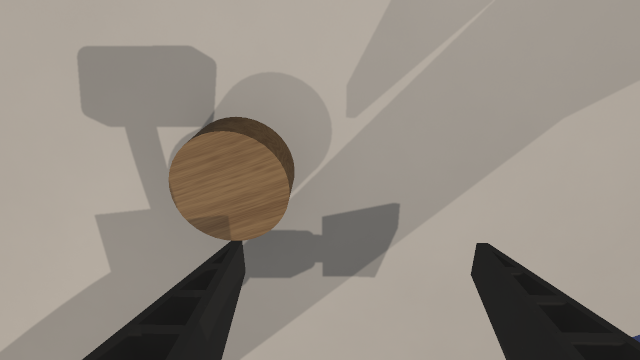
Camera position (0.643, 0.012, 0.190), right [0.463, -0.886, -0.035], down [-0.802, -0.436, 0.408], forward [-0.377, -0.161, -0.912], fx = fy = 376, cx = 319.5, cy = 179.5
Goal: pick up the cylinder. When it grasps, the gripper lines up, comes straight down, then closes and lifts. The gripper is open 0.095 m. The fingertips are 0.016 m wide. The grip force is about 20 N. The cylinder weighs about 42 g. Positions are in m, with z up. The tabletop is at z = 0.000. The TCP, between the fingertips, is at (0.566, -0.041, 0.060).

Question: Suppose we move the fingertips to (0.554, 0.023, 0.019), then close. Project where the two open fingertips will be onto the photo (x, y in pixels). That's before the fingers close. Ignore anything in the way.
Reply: (136, 172) and (324, 173)

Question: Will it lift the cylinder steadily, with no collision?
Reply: Yes

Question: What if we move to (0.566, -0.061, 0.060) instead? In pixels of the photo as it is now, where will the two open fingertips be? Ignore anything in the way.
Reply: (285, 274) and (511, 277)

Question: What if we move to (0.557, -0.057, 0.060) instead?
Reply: (269, 285) and (491, 288)

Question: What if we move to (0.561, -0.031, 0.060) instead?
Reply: (217, 256) and (446, 258)
